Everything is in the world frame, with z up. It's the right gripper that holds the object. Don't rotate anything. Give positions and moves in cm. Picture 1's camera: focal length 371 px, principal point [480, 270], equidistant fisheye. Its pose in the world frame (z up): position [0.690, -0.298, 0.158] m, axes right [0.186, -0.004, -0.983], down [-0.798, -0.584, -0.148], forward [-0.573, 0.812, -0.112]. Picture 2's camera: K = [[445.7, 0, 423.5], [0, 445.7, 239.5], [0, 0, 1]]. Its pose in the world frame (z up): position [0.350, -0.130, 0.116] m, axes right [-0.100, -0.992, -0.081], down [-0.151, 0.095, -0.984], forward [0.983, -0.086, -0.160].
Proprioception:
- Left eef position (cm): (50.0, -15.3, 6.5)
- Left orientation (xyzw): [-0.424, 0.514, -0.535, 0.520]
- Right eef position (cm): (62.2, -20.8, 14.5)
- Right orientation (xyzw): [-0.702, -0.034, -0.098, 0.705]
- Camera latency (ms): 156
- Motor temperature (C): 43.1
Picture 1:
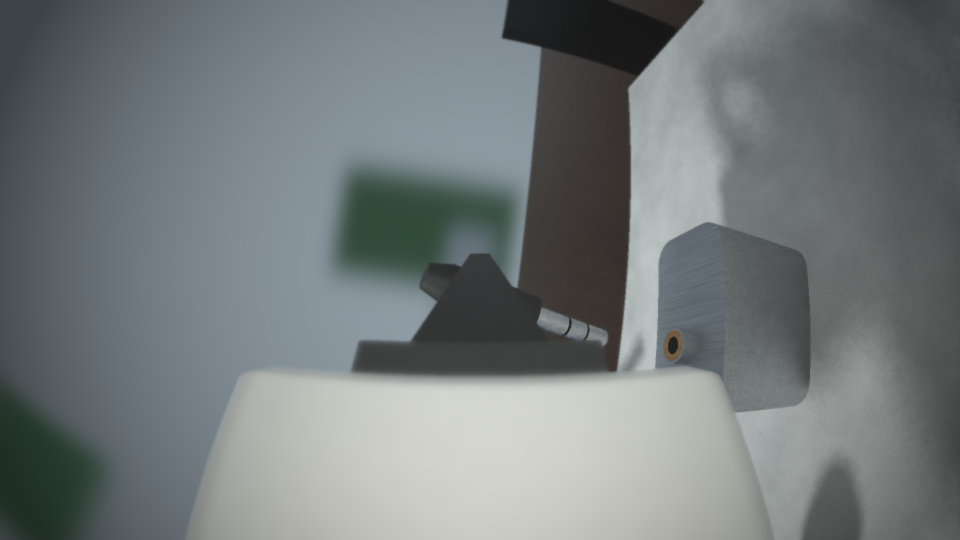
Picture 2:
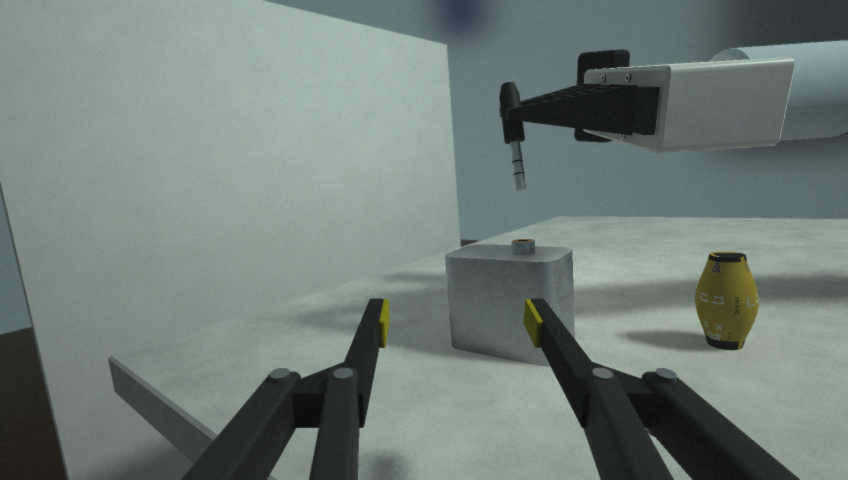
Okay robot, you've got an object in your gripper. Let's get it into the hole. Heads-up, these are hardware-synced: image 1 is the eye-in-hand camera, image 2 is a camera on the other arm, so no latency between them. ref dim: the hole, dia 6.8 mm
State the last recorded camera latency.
156 ms
